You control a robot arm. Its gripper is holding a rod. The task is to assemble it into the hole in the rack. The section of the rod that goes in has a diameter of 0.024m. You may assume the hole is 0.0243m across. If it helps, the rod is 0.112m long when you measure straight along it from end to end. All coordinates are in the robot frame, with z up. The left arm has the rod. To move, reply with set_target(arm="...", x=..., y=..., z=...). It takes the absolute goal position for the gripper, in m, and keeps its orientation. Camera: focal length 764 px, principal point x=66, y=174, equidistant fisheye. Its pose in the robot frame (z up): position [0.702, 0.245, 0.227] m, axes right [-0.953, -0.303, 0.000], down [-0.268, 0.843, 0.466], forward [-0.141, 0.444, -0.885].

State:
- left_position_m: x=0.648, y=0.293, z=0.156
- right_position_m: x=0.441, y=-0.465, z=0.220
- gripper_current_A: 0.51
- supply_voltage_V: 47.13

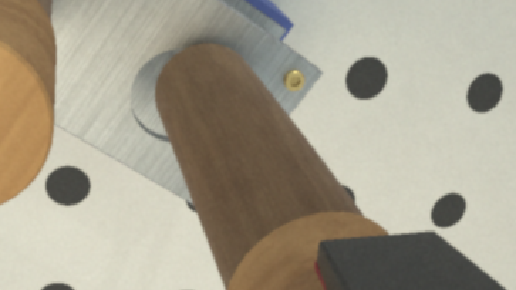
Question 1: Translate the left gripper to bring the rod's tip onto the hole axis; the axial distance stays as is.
set_target(arm="left", x=0.652, y=0.297, z=0.156)
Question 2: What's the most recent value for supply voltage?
47.13 V
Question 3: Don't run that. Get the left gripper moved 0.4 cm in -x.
set_target(arm="left", x=0.644, y=0.293, z=0.156)
